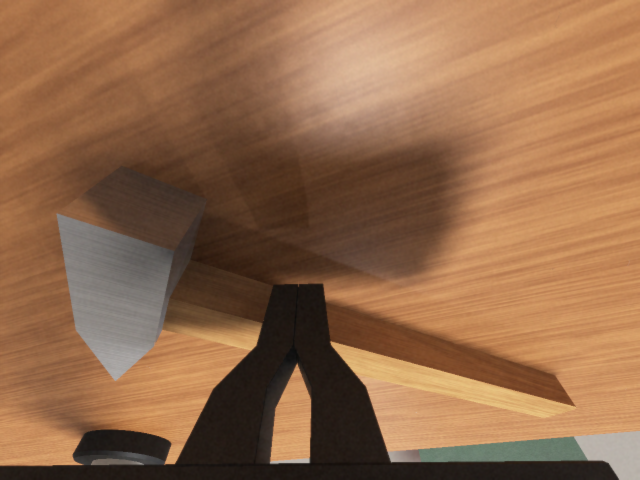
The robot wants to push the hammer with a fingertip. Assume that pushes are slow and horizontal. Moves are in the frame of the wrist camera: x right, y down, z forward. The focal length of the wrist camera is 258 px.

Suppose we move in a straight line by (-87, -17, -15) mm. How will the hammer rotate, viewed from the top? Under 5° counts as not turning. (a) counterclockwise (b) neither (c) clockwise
a
